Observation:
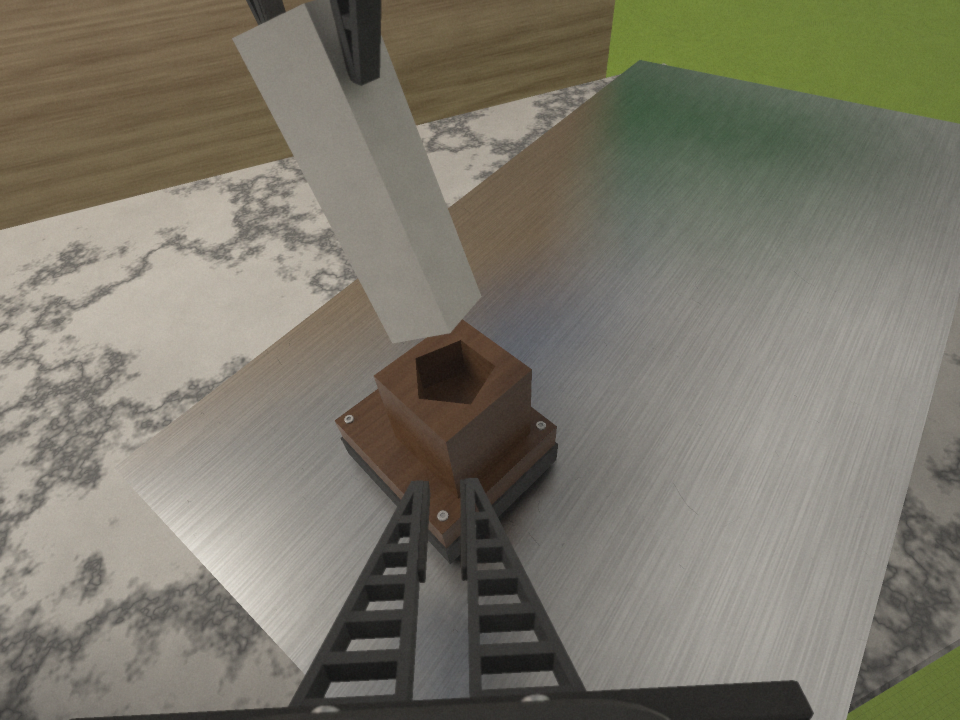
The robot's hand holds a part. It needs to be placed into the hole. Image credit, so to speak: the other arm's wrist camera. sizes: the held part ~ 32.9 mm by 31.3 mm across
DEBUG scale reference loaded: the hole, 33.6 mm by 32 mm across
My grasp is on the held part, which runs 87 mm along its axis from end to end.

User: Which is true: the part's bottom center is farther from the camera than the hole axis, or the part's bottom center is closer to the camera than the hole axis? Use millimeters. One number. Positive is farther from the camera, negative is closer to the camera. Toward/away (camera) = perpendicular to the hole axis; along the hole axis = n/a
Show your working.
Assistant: Bottom at (432, 314), hole at (452, 372)
Gap along the axis ≈ 40.1 mm
Pushed straight in, it lands at (446, 385)
Its miss has a component of 12.0 px closer to the camera
Scale that way ≈ 1.98 px/mm
Offset = 12.0 / 1.98 = 6.1 mm
So: -6.1
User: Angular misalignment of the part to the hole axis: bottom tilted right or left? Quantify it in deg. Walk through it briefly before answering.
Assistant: Bottom at (432, 314)
50 mm back along its center line: (365, 166)
If it were straight, that would be at (406, 177)
The difference has a component of 41.1 px left
At about 3.74 px/mm, that's 41.1 / 3.74 = 11.0 mm
Its back end leans asin(11.0 / 50) = 13° that way, so its bottom points right
So: Right, 13 degrees
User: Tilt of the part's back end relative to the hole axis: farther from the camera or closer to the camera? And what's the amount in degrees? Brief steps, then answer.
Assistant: If it were straight, the part would be seen about 46° from end-on
It's seen about 64° from end-on
Its back end leans 64 - 46 = 18° farther from the camera, so its bottom points closer to the camera
So: Farther, 18 degrees
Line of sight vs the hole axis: 39 degrees
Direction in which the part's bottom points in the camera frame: [0.33, 0.78, 0.54]
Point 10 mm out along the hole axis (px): (449, 356)
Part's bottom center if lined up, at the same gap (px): (440, 300)
